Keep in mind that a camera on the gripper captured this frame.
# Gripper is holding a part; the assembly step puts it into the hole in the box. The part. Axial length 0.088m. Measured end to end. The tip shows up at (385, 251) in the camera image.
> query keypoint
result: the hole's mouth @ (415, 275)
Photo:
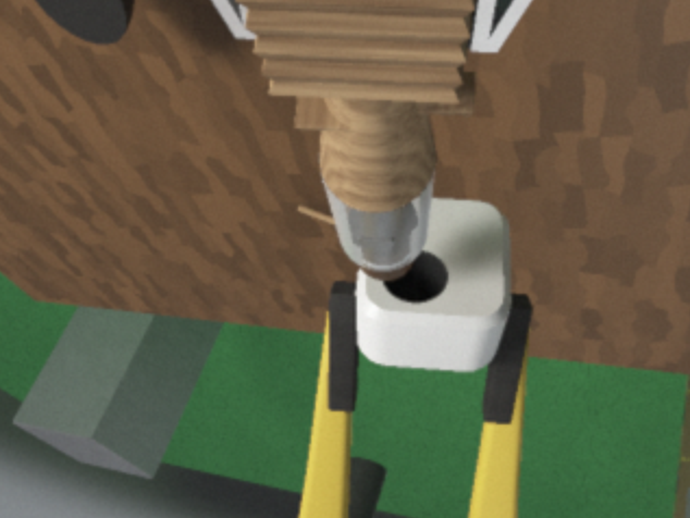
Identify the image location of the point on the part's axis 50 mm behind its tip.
(376, 139)
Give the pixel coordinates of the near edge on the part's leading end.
(383, 280)
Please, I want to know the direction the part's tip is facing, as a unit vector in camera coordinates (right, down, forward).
[0.05, 0.14, 0.99]
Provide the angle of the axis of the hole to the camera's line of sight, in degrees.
36.9 deg
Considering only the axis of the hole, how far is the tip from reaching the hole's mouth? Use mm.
12 mm
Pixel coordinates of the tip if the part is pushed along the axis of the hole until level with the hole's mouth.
(384, 284)
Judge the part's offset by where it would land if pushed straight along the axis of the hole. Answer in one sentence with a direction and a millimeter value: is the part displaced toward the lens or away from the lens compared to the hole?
It is displaced 3 mm toward the lens.
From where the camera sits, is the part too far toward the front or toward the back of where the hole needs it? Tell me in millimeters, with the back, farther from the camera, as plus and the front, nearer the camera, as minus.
-3 mm
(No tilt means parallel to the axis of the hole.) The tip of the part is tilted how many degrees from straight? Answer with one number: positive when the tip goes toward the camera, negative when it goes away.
-20.5°
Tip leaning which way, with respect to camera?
Away from the camera.
